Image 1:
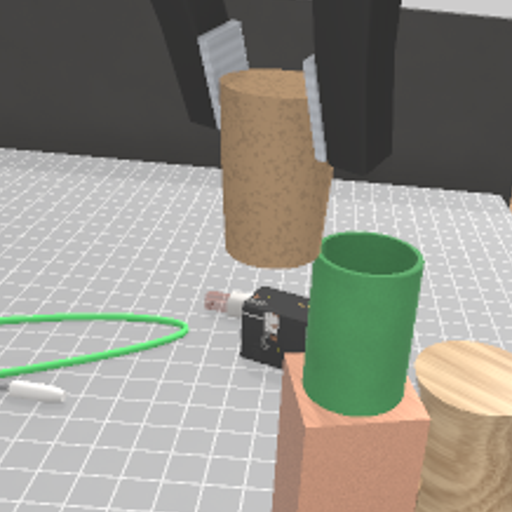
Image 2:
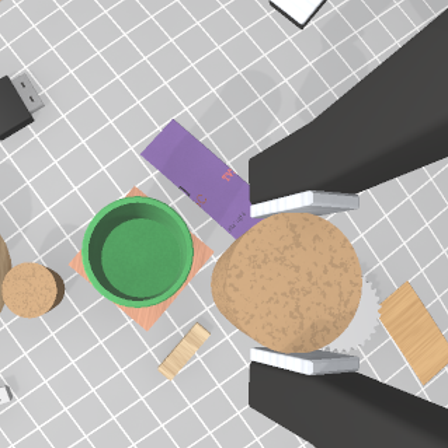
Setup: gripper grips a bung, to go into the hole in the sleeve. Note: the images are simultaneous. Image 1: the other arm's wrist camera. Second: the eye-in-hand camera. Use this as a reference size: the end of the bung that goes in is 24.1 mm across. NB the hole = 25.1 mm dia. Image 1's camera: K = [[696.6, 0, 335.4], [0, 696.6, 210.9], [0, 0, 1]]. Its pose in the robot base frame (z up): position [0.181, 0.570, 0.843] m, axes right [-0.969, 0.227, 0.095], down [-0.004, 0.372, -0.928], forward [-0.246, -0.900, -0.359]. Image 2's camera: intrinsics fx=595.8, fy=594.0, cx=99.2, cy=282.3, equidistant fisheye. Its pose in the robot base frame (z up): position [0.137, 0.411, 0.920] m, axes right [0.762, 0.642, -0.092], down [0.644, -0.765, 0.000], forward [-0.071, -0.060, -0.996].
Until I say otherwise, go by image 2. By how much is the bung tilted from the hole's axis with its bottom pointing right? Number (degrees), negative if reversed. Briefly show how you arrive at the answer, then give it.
Bottom at (254, 284)
30 mm back along its center line: (285, 283)
If it were straight, that would be at (280, 284)
The difference has a component of 5.0 px right
At about 5.04 px/mm, that's 5.0 / 5.04 = 1.0 mm
Its top leans asin(1.0 / 30) = 2° that way, so its bottom points left
So: -2
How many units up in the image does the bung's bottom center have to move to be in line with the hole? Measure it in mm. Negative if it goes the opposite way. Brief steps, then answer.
Bottom at (254, 284), hole at (137, 251)
Gap along the axis ≈ 7.5 mm
Pushed straight in, it lands at (250, 284)
Its miss has a component of 32.8 px down in the image
Scale that way ≈ 3.96 px/mm
Offset = 32.8 / 3.96 = 8.3 mm
So: 8.3
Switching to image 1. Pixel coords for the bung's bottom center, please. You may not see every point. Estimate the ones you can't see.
(273, 246)
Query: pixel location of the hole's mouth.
(369, 252)
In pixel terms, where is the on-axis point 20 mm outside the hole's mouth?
(378, 179)
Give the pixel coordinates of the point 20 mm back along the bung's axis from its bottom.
(277, 164)
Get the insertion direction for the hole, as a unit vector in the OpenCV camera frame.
[-0.09, 0.93, 0.36]
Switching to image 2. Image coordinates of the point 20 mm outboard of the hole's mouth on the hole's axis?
(134, 246)
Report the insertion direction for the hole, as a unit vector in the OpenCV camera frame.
[0.09, 0.00, 1.00]
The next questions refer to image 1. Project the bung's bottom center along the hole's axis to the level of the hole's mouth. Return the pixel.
(271, 276)
